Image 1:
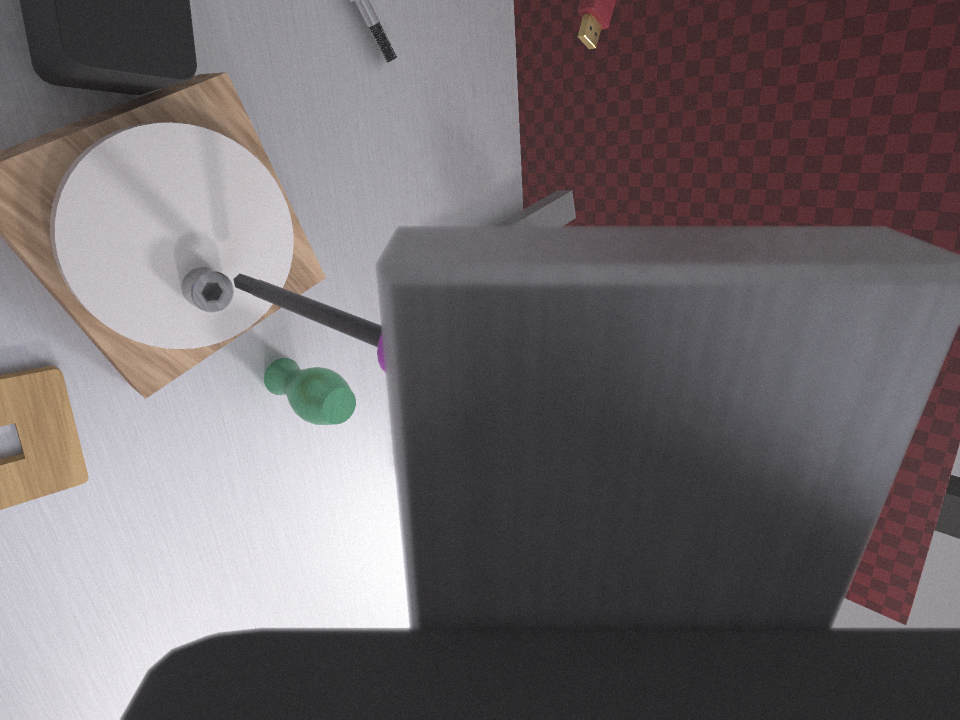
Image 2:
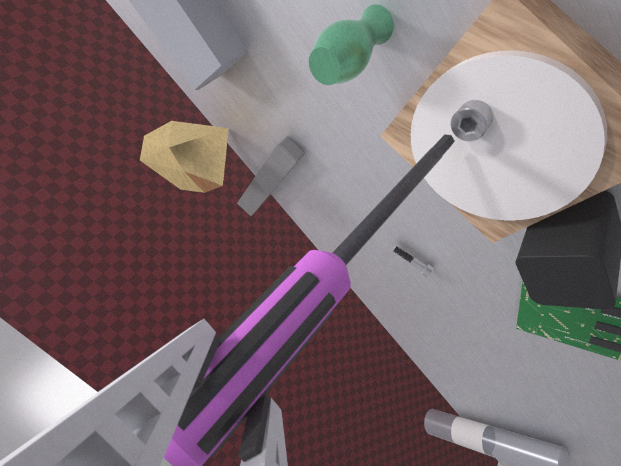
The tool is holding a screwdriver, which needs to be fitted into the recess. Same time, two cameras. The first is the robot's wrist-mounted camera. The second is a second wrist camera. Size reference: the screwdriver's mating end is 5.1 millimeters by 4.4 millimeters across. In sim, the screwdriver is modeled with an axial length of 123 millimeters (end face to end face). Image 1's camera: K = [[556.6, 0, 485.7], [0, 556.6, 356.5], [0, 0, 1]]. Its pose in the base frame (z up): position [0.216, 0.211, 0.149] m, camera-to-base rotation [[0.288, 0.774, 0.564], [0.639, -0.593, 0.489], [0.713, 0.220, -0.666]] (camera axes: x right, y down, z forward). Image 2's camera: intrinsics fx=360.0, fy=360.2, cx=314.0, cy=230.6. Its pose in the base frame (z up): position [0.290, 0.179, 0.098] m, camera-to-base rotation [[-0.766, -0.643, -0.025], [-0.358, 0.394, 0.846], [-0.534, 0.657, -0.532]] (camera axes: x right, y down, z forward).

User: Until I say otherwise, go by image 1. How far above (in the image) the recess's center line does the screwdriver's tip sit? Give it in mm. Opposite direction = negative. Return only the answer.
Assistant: 6.3
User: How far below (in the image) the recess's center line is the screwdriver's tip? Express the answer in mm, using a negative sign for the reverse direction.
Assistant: -6.3
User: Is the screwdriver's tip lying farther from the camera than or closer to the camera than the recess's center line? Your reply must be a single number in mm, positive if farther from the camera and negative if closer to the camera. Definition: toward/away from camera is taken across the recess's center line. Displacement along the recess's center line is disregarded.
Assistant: 5.1
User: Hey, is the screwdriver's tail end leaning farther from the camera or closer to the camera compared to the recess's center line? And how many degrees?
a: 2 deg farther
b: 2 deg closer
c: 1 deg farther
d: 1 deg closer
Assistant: a
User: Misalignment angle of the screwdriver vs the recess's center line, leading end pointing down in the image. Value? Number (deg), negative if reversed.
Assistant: 1
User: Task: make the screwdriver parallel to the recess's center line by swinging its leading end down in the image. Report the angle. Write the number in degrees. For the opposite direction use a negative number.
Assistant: -1
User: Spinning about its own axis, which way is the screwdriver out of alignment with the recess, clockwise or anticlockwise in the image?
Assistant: It's out clockwise.
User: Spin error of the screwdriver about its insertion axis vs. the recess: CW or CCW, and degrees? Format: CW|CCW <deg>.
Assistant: CW 18
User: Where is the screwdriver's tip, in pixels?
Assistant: [240, 281]
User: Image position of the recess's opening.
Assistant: [213, 292]
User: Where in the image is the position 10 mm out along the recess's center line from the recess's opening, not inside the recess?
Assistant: [228, 300]
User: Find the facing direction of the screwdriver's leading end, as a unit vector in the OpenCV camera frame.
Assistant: [-0.76, -0.28, 0.59]
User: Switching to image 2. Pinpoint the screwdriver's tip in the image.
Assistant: [448, 139]
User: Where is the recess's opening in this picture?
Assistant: [467, 125]
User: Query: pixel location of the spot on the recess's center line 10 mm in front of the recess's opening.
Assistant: [456, 139]
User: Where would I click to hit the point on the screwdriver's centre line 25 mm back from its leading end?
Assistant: [415, 176]
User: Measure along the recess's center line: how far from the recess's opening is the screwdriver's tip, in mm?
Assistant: 1.2 mm
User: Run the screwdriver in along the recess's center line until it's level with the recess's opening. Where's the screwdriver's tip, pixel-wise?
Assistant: [449, 138]
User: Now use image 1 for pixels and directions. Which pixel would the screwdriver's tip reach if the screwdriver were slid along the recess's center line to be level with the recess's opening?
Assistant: [238, 280]
